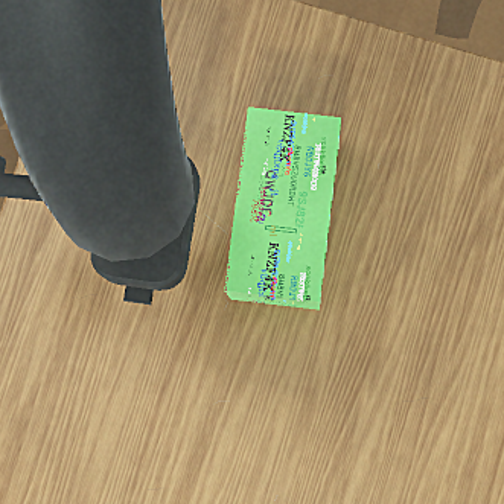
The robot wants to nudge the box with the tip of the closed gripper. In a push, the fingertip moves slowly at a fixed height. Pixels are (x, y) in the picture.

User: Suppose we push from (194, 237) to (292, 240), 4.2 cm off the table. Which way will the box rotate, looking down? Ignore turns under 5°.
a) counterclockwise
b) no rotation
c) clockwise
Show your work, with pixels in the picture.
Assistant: In the picture, it goes mostly right.
The center of mass is at (284, 211).
The push's line passes below the center of mass.
Pushing right, below the center of mass, turns it counterclockwise.
Answer: a
